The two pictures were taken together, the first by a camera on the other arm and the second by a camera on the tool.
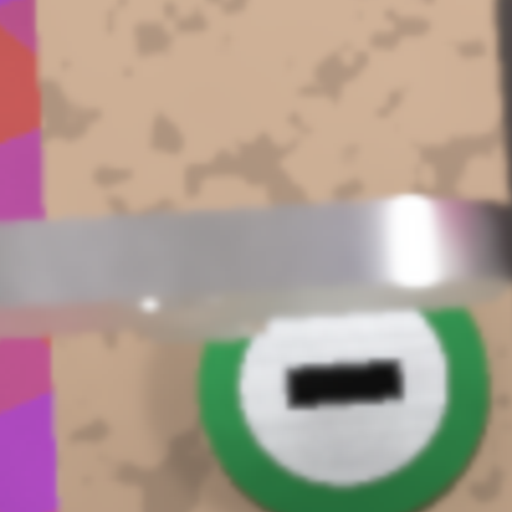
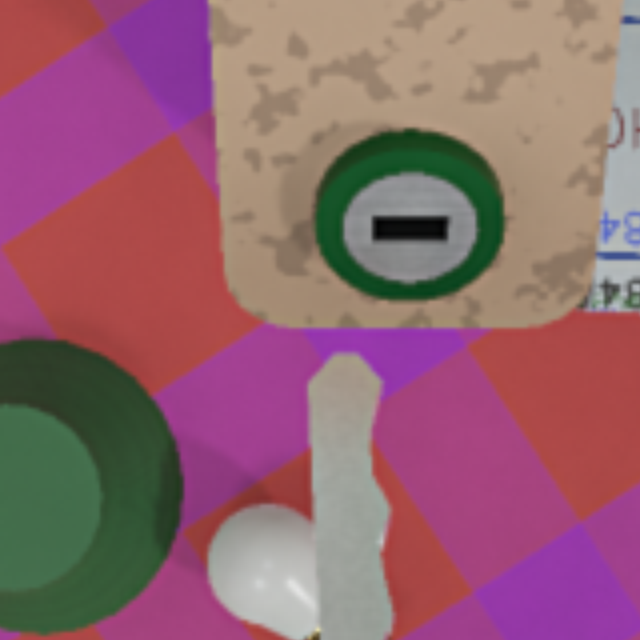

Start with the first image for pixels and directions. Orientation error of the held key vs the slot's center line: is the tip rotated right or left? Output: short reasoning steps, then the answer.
Tip at (216, 321)
50 mm back along its center line: (170, 267)
If it were straight, that would be at (91, 41)
The difference has a component of 90.5 px right
At about 26.13 px/mm, that's 90.5 / 26.13 = 3.5 mm
Its back end leans asin(3.5 / 50) = 4° that way, so its tip points left
So: left

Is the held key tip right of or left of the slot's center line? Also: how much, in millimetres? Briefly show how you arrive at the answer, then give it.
Tip at (216, 321), slot at (344, 383)
Gap along the axis ≈ 18.9 mm
Pushed straight in, it lands at (247, 389)
Its miss has a component of 97.2 px left
Scale that way ≈ 16.56 px/mm
Offset = 97.2 / 16.56 = 5.9 mm
So: left, 5.9 mm

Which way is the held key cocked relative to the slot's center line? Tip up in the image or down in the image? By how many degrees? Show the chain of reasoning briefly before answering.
Tip at (216, 321)
50 mm back along its center line: (170, 267)
If it were straight, that would be at (91, 41)
The difference has a component of 217.0 px down in the image
At about 24.57 px/mm, that's 217.0 / 24.57 = 8.8 mm
Its back end leans asin(8.8 / 50) = 10° that way, so its tip points up in the image
So: up, 10°
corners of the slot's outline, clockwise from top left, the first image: (283, 366), (402, 357), (405, 401), (286, 410)
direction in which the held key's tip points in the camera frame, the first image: [-0.20, 0.05, 0.98]
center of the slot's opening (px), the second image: (410, 228)
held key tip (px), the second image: (345, 361)
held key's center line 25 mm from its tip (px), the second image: (361, 619)
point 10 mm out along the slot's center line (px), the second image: (412, 296)
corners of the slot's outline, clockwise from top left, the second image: (371, 216), (449, 216), (448, 240), (371, 240)
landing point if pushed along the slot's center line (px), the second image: (346, 227)
